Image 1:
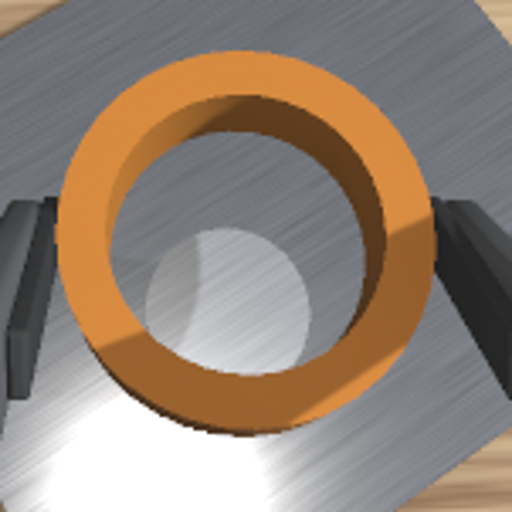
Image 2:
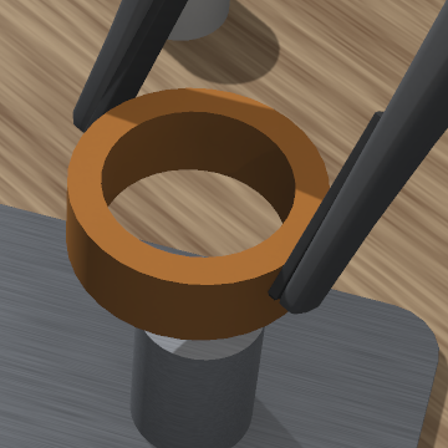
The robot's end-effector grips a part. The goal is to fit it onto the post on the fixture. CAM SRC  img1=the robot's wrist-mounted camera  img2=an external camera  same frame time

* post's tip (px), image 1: [227, 310]
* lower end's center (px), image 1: [237, 253]
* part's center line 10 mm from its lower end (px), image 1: [243, 235]
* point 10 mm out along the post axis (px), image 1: [231, 298]
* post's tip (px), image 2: [201, 307]
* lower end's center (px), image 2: [192, 239]
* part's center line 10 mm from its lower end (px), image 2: [196, 199]
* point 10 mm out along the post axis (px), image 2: [205, 270]
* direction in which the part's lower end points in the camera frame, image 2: [0.01, 0.68, 0.74]
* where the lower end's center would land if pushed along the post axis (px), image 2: [185, 317]
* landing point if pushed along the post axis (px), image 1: [227, 284]
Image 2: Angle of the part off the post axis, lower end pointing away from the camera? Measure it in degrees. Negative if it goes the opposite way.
0
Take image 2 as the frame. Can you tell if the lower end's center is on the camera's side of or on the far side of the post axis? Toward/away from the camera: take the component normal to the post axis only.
camera's side
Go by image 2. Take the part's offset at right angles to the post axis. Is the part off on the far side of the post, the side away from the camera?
No
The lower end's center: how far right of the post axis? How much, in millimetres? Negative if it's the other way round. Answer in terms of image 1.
0.1
